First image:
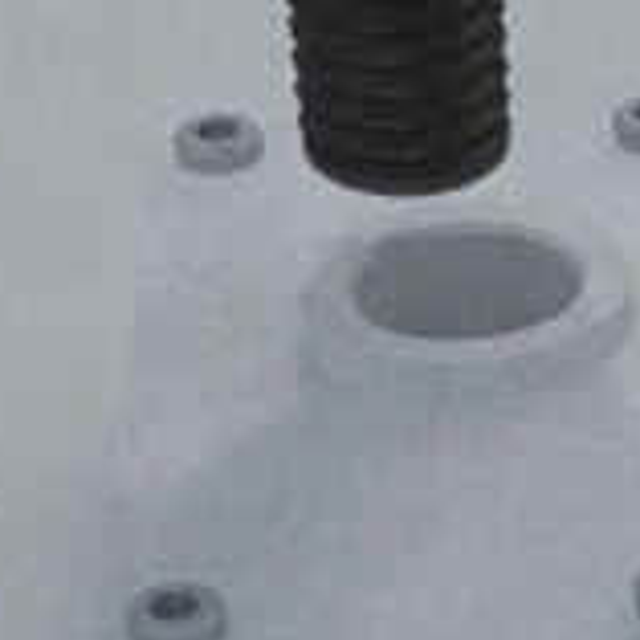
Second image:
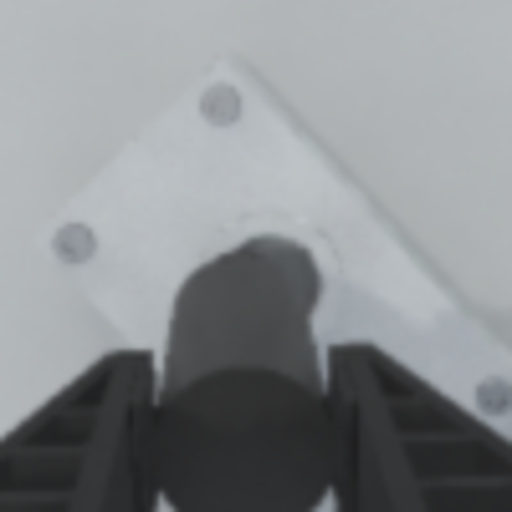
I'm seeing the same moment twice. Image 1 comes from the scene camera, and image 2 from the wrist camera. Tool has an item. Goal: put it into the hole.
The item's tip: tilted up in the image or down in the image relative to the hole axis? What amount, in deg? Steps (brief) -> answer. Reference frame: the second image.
Tip at [239, 296]
50 mm back along its center line: [241, 370]
If it were straight, that would be at [224, 371]
The difference has a component of 0.7 px up in the image
At about 7.18 px/mm, that's 0.7 / 7.18 = 0.1 mm
Its back end leans asin(0.1 / 50) = 0° that way
Final answer: 0°

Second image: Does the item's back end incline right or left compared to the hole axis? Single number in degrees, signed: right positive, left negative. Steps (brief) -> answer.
Tip at [239, 296]
50 mm back along its center line: [241, 370]
If it were straight, that would be at [224, 371]
The difference has a component of 17.6 px right
At about 7.49 px/mm, that's 17.6 / 7.49 = 2.3 mm
Its back end leans asin(2.3 / 50) = 3° that way, so its tip points left
Final answer: 3
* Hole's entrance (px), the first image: [465, 279]
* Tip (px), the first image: [407, 148]
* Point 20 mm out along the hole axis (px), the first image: [439, 33]
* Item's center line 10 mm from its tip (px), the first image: [398, 25]
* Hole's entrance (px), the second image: [270, 286]
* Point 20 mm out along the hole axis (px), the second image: [267, 310]
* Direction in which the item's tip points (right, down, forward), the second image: [-0.05, -0.27, 0.96]
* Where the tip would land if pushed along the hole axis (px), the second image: [241, 285]
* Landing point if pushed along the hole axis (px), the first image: [419, 259]

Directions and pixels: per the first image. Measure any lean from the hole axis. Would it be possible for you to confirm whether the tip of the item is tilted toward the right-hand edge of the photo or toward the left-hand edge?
It is tilted toward the left-hand edge.

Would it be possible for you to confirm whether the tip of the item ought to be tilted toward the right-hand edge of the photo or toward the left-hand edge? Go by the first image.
It ought to be tilted toward the right-hand edge.

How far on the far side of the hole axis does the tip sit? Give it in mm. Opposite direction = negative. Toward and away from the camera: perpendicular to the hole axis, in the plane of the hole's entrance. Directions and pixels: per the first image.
3.6
